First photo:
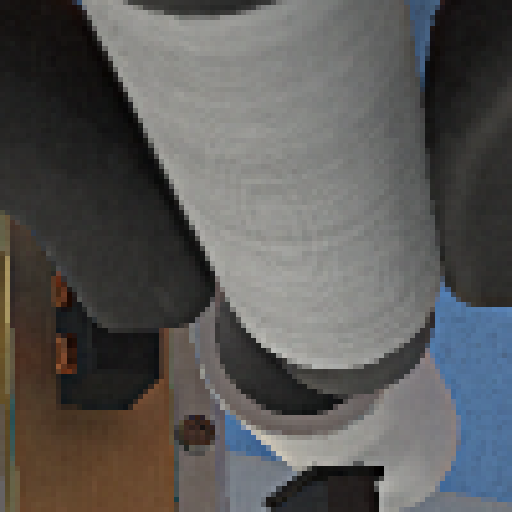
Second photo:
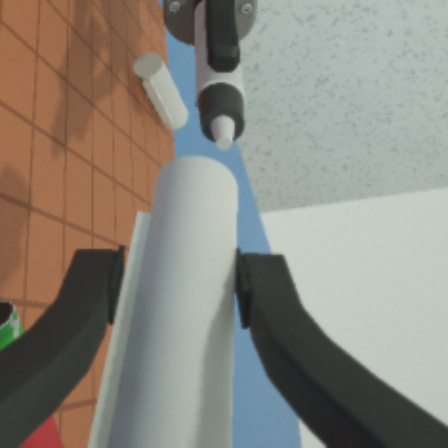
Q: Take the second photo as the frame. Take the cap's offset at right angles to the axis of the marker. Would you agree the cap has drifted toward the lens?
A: Yes
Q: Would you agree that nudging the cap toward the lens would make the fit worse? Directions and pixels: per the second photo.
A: Yes
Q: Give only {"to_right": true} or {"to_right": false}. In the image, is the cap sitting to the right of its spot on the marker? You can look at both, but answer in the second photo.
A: {"to_right": false}
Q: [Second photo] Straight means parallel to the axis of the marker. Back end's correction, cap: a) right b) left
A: a
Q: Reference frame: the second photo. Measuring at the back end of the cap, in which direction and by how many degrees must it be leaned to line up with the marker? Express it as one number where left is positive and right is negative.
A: -5.4°
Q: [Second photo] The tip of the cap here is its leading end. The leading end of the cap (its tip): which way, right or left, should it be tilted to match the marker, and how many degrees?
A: Left, 5.4°
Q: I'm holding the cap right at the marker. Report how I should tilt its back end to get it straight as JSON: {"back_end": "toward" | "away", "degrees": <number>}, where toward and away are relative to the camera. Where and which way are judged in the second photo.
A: {"back_end": "toward", "degrees": 1.7}
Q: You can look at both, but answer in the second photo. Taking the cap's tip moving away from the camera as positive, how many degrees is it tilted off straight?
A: -1.7°
